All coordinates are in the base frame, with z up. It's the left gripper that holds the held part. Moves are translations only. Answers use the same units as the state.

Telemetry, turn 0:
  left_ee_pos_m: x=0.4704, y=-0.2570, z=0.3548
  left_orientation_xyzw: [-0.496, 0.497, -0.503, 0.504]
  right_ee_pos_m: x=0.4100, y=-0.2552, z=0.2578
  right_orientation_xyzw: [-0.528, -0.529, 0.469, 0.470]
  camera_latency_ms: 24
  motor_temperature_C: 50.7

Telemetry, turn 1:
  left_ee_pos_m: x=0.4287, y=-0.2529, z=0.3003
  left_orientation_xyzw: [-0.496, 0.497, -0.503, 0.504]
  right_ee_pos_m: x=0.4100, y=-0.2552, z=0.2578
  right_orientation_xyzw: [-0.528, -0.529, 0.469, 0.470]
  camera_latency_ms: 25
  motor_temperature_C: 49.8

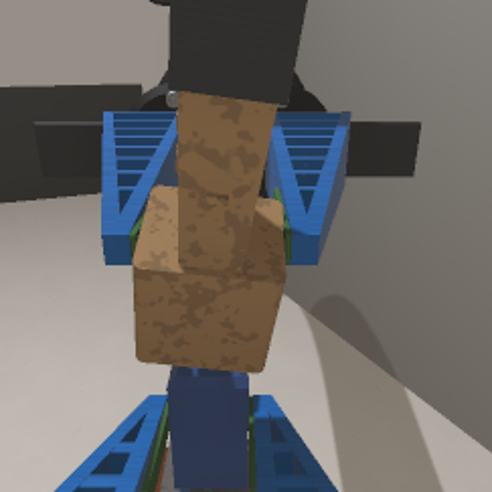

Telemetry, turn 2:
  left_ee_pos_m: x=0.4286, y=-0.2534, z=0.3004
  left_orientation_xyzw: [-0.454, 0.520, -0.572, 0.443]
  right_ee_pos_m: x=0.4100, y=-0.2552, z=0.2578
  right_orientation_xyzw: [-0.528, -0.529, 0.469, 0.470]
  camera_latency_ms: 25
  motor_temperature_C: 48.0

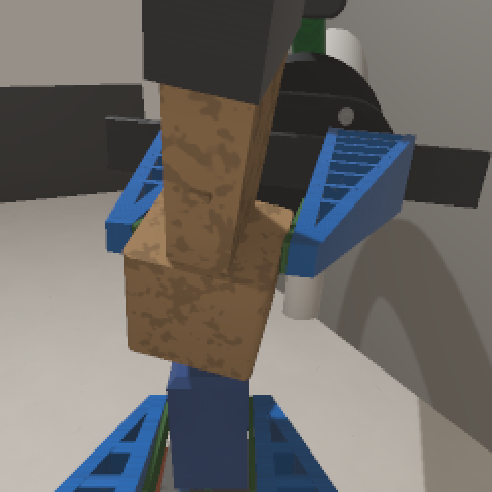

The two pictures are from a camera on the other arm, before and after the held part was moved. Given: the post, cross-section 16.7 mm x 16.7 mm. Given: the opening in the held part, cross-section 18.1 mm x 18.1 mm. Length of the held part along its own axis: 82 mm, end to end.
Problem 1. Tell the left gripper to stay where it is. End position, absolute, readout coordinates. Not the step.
x=0.4286, y=-0.2534, z=0.3004
